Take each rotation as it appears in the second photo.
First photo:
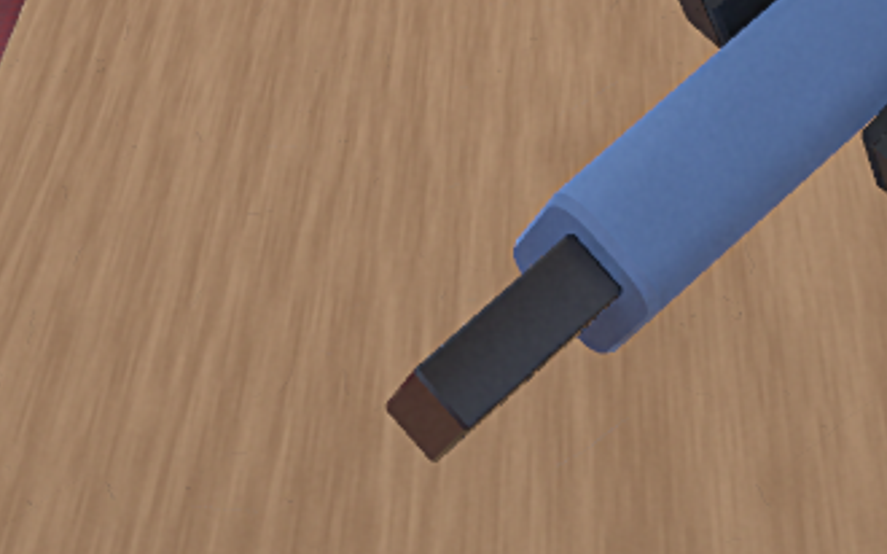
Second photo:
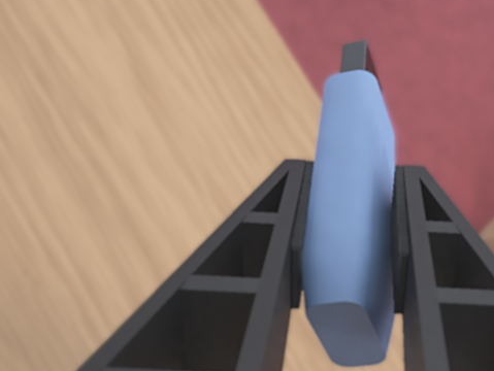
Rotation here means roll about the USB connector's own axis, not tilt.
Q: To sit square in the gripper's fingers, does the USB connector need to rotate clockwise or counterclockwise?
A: clockwise
